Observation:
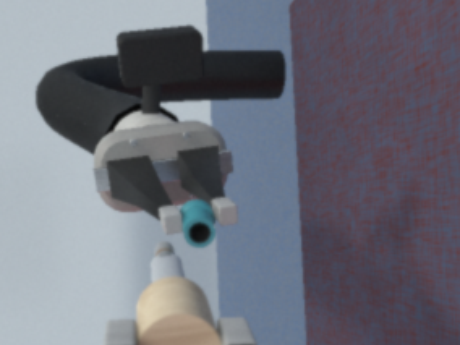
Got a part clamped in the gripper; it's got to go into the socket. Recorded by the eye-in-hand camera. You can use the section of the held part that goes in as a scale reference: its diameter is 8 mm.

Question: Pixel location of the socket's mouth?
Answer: (199, 233)
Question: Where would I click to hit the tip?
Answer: (164, 250)
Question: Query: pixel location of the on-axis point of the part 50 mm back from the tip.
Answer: (171, 299)
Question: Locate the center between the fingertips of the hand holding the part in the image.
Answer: (176, 332)
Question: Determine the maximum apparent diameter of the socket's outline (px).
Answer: 21 px
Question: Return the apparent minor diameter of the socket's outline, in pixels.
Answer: 20 px
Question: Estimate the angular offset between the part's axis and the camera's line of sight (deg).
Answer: 19°
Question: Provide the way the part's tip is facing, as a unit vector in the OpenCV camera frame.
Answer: [-0.05, -0.23, 0.97]
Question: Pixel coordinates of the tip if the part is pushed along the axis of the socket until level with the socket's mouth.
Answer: (164, 247)
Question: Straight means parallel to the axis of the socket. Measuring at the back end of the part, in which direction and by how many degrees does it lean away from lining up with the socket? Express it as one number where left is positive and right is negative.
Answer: -3°
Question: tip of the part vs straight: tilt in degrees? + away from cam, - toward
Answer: +2°
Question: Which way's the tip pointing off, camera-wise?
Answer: Away from the camera.
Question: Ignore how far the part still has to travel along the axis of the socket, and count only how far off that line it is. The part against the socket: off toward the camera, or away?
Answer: away
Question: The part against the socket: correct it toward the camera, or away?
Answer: toward the camera
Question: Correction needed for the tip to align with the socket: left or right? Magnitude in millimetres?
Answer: Right, 15.4 mm
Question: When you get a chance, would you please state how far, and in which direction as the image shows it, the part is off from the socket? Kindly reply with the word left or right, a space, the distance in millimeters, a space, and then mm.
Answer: left 15.4 mm
